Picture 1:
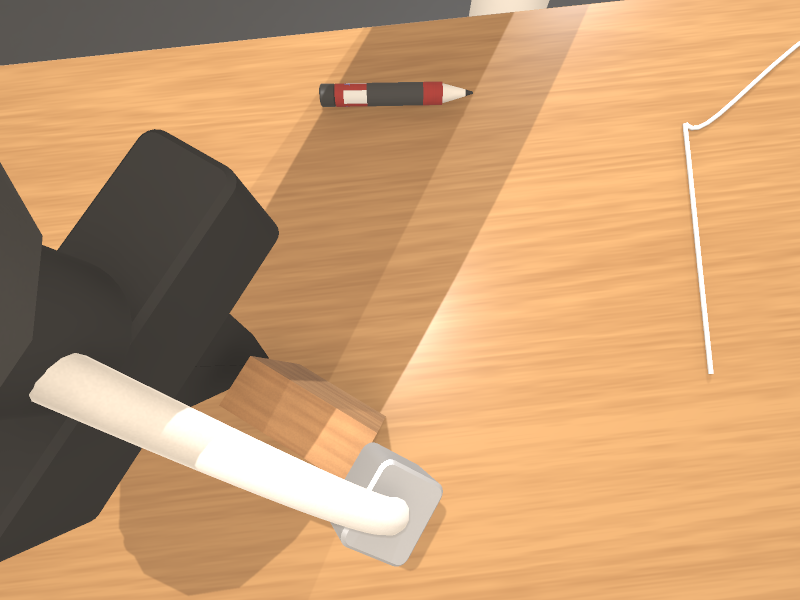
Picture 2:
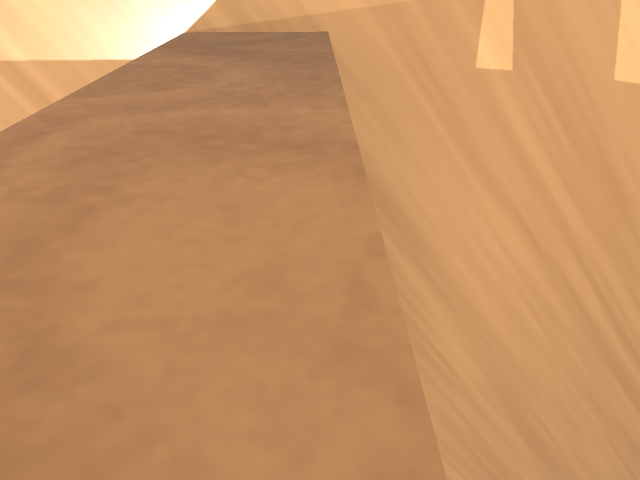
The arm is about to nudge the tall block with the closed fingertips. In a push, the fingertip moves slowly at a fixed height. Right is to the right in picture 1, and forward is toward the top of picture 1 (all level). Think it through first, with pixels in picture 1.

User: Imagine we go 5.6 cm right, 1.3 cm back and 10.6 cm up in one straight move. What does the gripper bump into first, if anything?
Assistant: Path of the gripper's tip: [255, 361] to [306, 382]
Height above the table: 0.7 cm to 11.3 cm
After 3.4 cm, a finger hits the tall block at [240, 371].
Answer: The tall block
